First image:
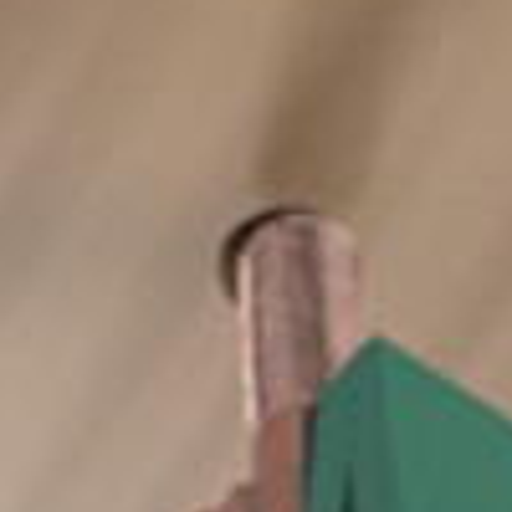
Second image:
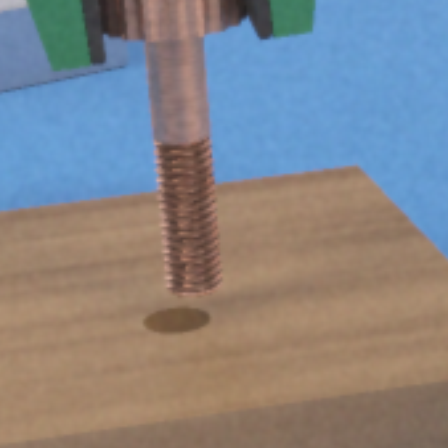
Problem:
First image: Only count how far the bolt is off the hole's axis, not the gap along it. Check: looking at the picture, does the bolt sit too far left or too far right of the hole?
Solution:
Too far right
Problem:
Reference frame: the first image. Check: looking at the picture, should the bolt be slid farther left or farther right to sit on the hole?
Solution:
Farther left
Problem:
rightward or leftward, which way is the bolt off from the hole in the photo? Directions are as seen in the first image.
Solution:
rightward
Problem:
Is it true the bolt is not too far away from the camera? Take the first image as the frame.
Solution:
Yes
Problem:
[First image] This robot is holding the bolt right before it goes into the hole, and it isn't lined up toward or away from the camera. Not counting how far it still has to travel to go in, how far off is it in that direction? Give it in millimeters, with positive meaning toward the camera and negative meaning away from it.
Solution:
+1.7 mm
